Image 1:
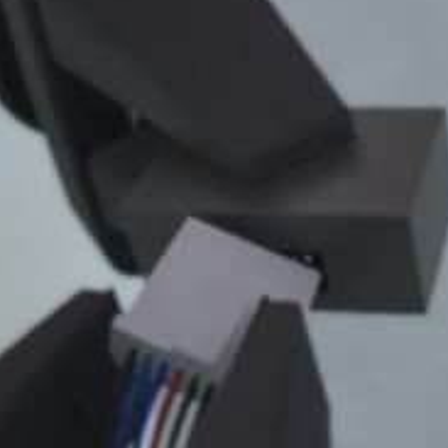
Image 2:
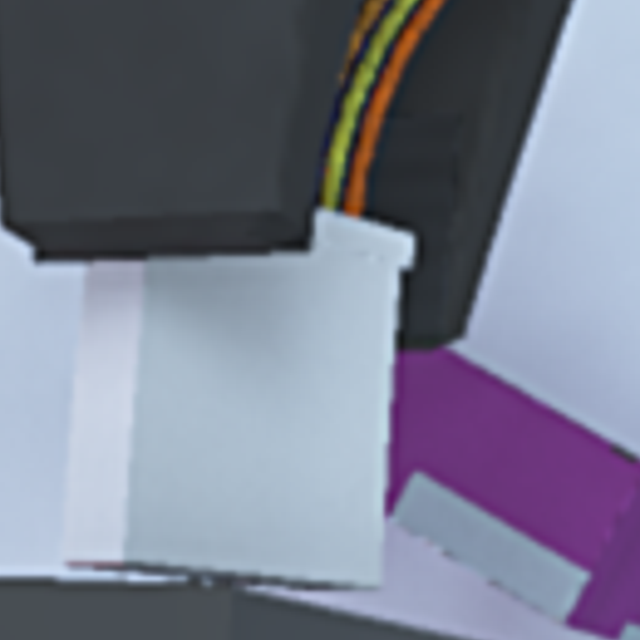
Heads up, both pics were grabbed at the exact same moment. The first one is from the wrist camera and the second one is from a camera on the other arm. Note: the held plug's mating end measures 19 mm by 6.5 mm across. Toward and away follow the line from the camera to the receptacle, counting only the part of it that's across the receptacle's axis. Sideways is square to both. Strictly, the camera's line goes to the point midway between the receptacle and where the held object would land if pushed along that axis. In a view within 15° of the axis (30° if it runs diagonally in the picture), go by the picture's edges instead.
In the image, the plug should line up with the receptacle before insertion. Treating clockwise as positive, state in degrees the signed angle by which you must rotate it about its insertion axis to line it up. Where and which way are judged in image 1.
-25.7°
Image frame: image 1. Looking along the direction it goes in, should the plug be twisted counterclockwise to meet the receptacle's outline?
Yes.
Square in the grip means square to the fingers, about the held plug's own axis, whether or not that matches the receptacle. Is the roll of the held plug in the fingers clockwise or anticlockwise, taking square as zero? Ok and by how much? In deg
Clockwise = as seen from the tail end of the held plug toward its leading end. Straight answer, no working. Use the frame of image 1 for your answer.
Clockwise, 25.7°
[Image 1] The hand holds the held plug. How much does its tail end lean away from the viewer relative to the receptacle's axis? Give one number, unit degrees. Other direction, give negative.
1.3
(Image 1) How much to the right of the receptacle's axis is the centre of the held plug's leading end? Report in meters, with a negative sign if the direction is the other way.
-0.002
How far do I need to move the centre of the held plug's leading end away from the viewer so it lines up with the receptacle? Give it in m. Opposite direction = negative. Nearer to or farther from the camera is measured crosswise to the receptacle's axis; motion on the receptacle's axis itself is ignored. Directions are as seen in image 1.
0.003
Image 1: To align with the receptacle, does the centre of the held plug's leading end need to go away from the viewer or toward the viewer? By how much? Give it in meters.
Away, 0.003 m
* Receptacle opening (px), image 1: (258, 269)
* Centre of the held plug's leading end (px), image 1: (250, 260)
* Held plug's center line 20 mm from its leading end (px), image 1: (193, 367)
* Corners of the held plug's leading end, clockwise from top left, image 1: (190, 215), (321, 271), (310, 304), (183, 249)
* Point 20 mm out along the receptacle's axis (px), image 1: (209, 374)
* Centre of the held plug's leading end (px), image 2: (225, 580)
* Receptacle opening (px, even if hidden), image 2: (269, 614)
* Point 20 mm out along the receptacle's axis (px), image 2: (295, 272)
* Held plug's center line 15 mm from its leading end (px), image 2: (241, 323)
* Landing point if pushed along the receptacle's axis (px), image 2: (223, 613)
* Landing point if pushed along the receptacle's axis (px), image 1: (255, 251)
